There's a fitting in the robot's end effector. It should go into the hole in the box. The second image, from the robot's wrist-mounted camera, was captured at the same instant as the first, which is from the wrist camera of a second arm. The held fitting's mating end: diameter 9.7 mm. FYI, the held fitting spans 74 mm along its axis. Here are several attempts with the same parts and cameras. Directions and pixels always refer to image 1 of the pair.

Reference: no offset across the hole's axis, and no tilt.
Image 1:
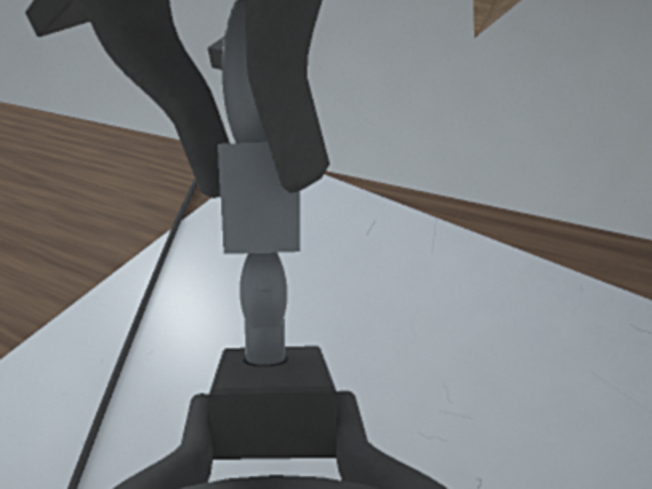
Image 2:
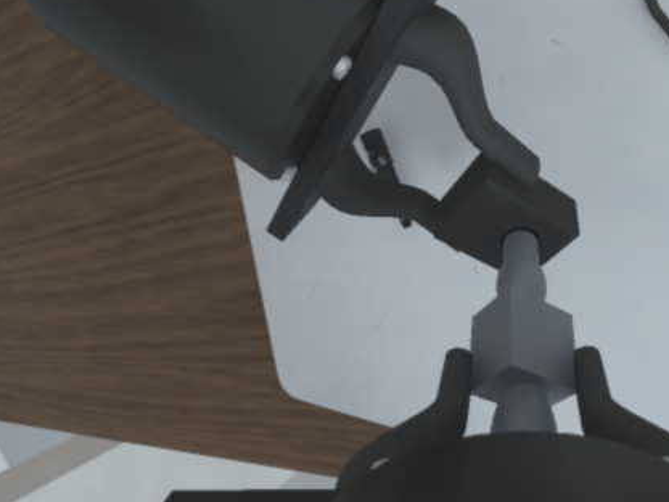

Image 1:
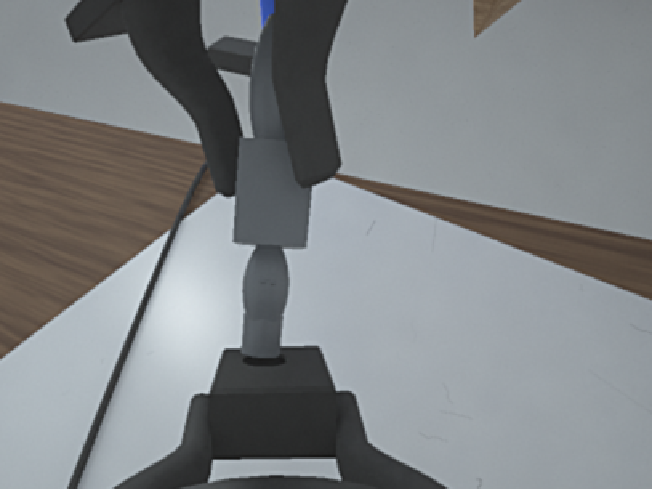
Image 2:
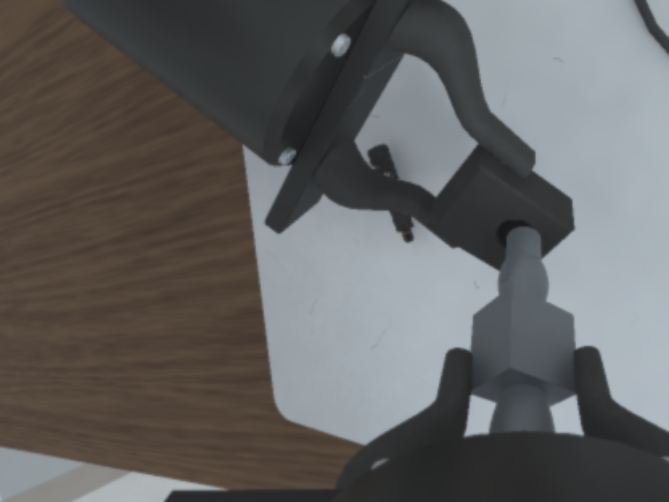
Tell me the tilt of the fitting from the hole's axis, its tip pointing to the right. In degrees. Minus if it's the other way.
-6
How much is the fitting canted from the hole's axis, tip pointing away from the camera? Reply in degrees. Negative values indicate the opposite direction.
-6
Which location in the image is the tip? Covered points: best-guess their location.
[260, 353]

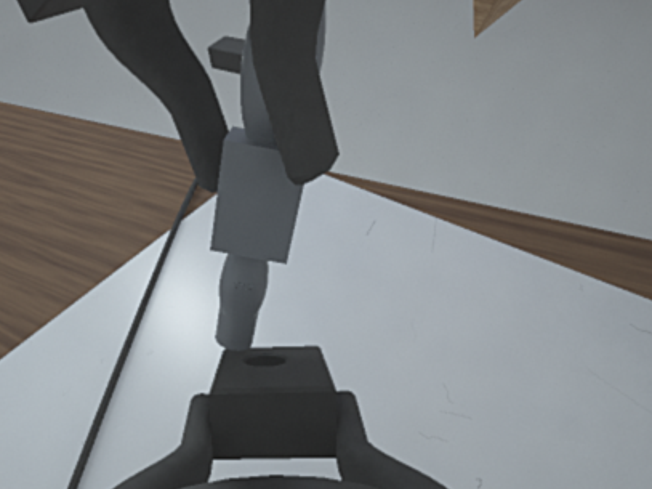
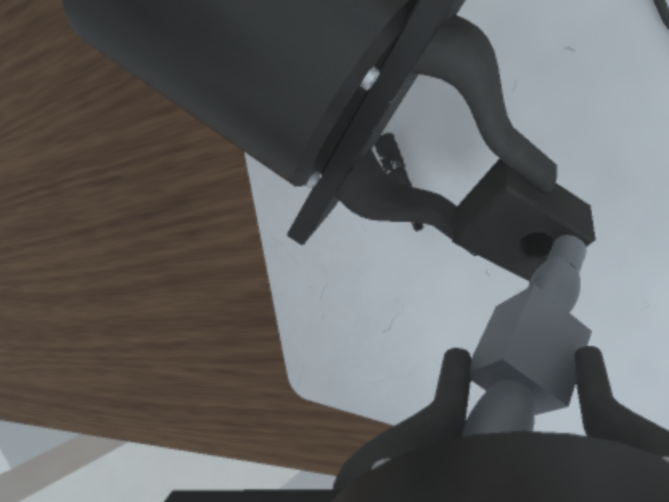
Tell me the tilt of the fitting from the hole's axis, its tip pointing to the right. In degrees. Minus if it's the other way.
-11
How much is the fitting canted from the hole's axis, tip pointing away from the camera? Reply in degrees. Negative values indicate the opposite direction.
16
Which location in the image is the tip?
[233, 340]
